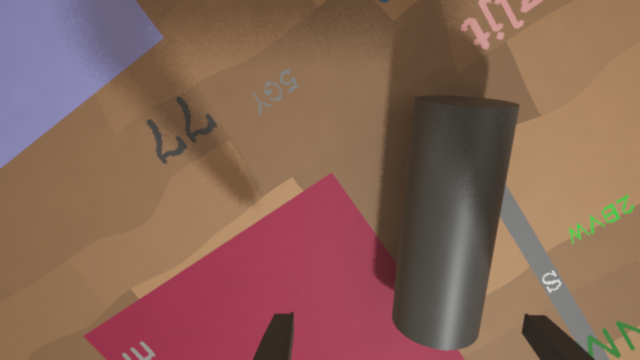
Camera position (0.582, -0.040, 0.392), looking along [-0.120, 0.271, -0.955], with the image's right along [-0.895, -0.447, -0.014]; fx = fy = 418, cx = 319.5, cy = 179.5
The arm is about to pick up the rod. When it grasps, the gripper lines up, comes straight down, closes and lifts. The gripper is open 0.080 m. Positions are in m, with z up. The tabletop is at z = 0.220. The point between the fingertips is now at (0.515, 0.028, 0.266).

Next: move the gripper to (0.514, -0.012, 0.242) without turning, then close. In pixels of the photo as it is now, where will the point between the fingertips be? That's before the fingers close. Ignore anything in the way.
(452, 202)

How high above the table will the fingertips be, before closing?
0.022 m

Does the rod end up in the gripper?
Yes.
